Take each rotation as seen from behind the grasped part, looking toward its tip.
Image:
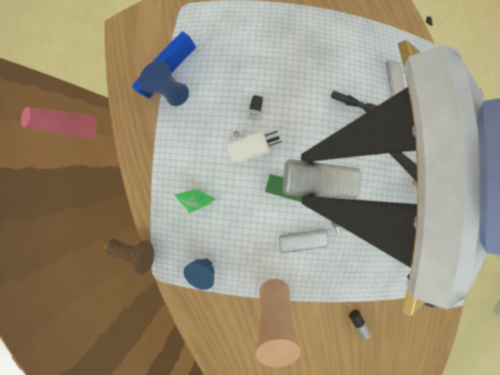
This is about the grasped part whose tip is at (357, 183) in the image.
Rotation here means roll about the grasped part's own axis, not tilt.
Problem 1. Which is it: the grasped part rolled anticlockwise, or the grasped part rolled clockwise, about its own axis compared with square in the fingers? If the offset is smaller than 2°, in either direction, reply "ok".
clockwise
